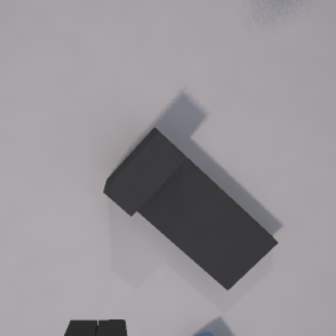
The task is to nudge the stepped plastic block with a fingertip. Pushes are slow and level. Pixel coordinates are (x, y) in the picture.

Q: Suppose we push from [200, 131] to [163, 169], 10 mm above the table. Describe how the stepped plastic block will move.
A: It slides, and turns counterclockwise by about 25° (seen from above).
